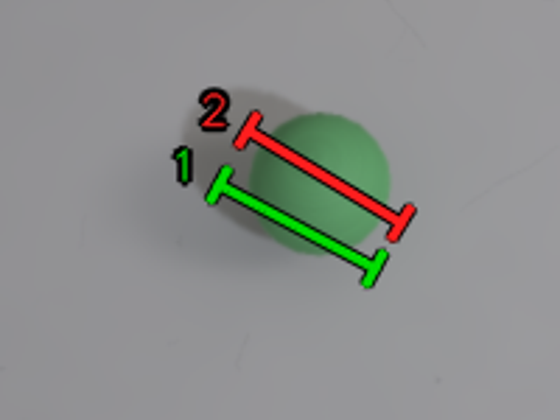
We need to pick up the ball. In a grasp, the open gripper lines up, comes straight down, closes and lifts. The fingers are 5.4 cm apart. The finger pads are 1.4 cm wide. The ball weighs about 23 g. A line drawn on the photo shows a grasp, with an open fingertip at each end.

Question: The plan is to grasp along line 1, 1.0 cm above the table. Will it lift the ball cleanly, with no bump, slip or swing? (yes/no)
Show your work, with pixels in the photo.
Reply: Open fingertips: [219, 184] and [374, 268]
Way in: clear.
The fingers overlap it by 3.0 cm from their tips.
Width at the pads: 4.0 cm
Once gripped, the pads press on it about 20° from head-on.
Weight: about 23 g
Center of mass: [319, 183], 1.2 cm horizontally from the middle of where it's gripped
The pads can hold that.
Answer: yes
